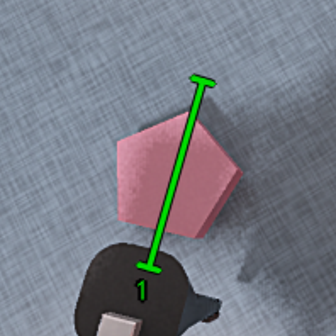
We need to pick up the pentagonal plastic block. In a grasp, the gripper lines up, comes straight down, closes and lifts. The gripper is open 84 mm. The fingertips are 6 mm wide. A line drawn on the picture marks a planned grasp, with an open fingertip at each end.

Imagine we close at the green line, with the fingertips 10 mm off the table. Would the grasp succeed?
Yes
